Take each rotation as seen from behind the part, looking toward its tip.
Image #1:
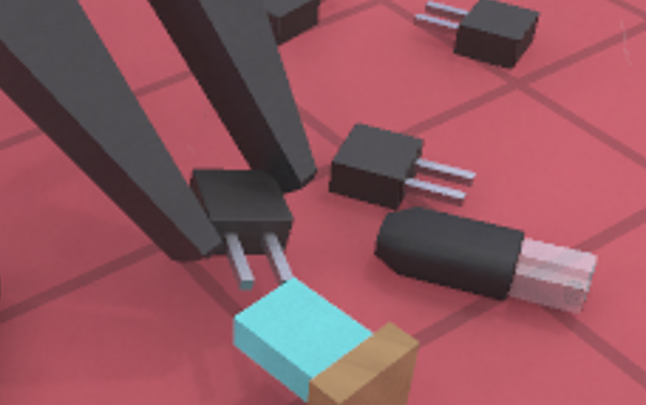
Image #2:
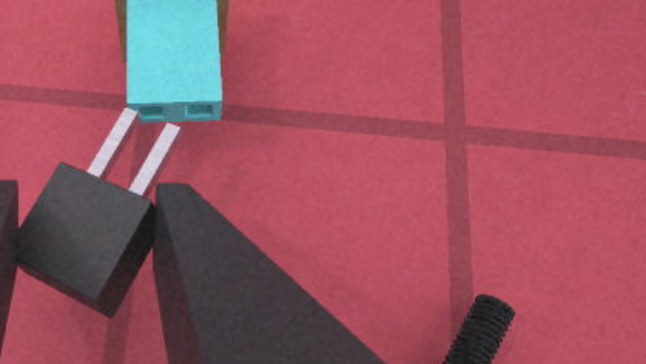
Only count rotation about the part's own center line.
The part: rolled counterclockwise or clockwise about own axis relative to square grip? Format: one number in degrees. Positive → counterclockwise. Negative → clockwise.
20

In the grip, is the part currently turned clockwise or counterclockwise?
counterclockwise
